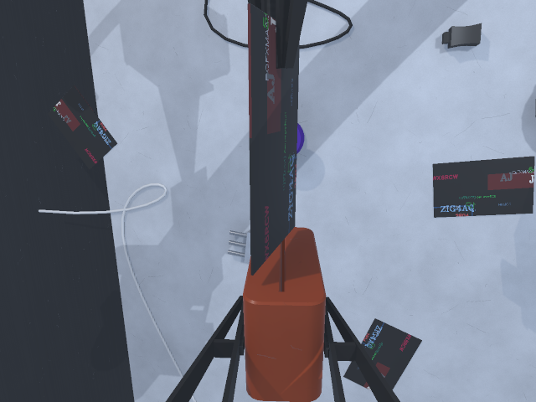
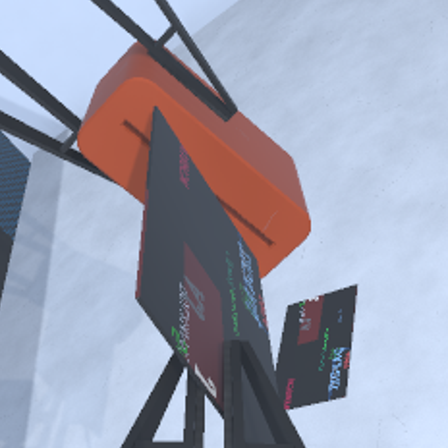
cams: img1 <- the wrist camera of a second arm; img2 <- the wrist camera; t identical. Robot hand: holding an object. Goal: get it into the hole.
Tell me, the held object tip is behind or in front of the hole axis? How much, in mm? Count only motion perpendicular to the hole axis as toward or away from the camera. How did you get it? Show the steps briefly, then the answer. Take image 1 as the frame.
Image 1: tip at (276, 247), hole at (282, 255)
Image 2: tip at (207, 186), hole at (199, 186)
Let g be the gap along the axis, d the offset away from image 1's camera, and s the offset to the right in image 1
s ≈ -2.7 mm
In image 1 it looks 3.5 mm out along the axis: 0.9 g + 0.44 d = 3.5
In image 2 it looks 2.1 mm across the axis (right is positive): 0.75 d - 0.66 s = 2.1
Solving: g = 3.7 mm, d = 0.4 mm
=> 0.4 mm behind

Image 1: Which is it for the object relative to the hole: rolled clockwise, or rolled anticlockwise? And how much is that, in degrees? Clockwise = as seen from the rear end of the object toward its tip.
17 degrees clockwise

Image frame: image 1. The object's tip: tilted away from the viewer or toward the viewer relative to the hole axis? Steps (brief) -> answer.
If it were straight, the object would be seen about 65° from end-on
It's seen about 67° from end-on
Its rear end leans 67 - 65 = 2° away from the viewer, so its tip points toward the viewer
=> toward

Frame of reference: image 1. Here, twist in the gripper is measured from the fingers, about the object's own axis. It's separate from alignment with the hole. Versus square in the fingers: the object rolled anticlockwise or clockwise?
anticlockwise
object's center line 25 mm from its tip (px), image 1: (277, 189)
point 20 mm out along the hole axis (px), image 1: (283, 210)
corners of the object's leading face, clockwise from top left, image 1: (292, 227), (294, 227), (254, 274), (252, 273)
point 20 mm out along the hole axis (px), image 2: (199, 219)
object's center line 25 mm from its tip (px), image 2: (210, 233)
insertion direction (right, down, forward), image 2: [0.03, -0.35, 0.94]
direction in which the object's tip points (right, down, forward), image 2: [0.01, -0.38, 0.93]
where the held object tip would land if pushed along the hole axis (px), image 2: (207, 180)
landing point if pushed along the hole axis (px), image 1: (276, 255)

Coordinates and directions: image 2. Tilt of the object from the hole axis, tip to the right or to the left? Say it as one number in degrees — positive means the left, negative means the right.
1

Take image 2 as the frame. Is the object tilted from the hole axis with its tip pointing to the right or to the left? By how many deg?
1 degree left
